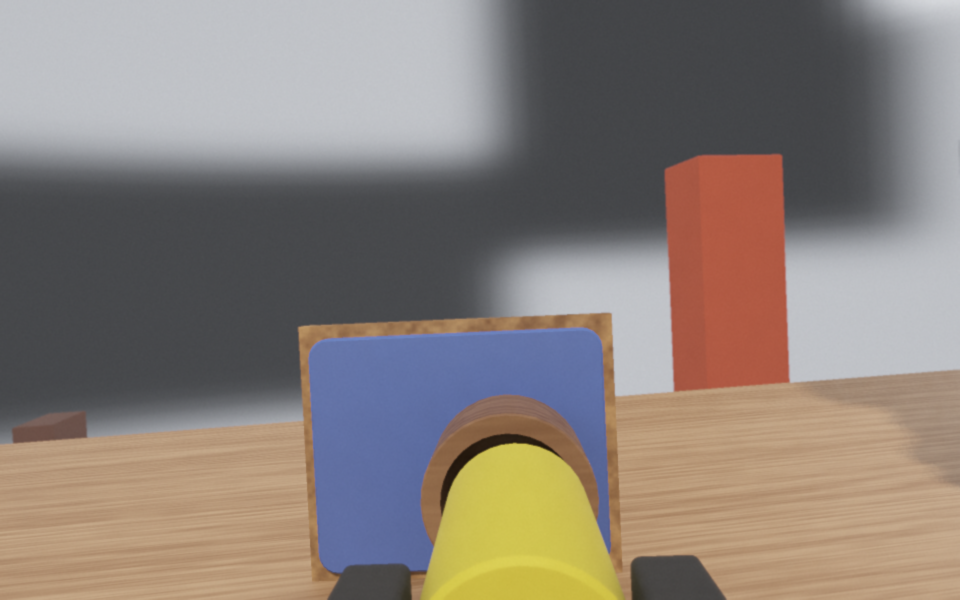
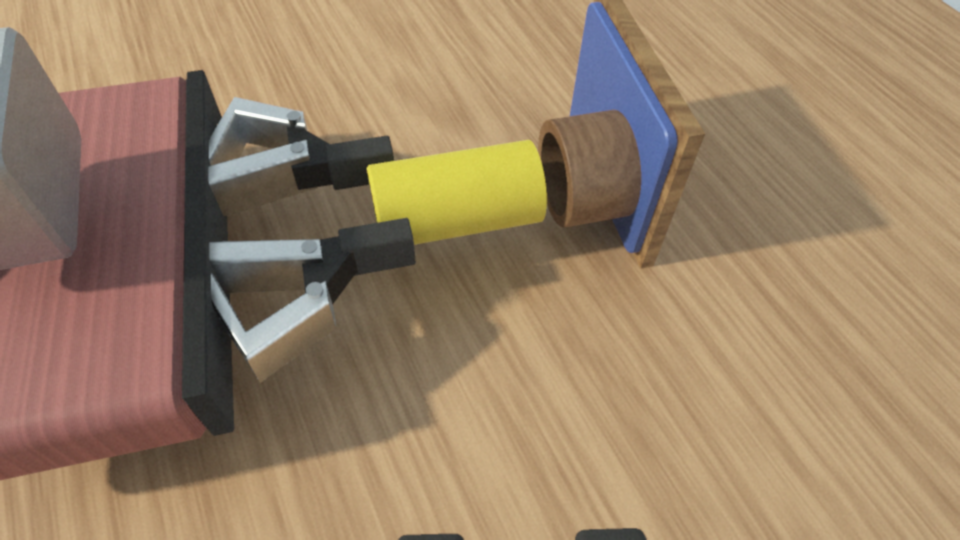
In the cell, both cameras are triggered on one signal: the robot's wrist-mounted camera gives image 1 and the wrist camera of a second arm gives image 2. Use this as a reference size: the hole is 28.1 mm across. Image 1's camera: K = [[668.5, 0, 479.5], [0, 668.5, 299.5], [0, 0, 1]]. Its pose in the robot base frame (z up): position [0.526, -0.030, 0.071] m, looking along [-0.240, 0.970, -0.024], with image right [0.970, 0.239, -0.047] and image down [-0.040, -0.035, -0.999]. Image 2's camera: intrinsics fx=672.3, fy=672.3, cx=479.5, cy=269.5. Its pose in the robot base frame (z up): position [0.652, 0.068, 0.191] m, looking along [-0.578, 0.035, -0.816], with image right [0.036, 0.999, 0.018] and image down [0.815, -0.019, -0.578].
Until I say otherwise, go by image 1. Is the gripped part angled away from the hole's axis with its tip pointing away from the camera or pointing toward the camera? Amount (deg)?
0°
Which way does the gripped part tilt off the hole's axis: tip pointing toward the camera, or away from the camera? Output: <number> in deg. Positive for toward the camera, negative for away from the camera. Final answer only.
0
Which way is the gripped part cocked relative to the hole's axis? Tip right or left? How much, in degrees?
0°
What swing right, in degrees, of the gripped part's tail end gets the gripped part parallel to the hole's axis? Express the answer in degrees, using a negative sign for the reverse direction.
0
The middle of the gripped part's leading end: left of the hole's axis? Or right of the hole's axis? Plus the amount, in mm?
Right, 1.5 mm
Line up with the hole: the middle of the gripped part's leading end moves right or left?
Left
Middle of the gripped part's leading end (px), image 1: (517,514)
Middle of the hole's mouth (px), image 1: (509,502)
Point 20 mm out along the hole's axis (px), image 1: (509,540)
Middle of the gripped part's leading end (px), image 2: (533,181)
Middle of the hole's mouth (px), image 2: (553,174)
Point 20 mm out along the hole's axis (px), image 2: (495,184)
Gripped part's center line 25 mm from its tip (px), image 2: (460,193)
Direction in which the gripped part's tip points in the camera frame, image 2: [0.97, -0.18, 0.15]
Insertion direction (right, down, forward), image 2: [0.97, -0.18, 0.15]
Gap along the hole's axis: 7.4 mm
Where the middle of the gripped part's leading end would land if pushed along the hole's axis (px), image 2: (555,177)
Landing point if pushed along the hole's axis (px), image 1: (516,502)
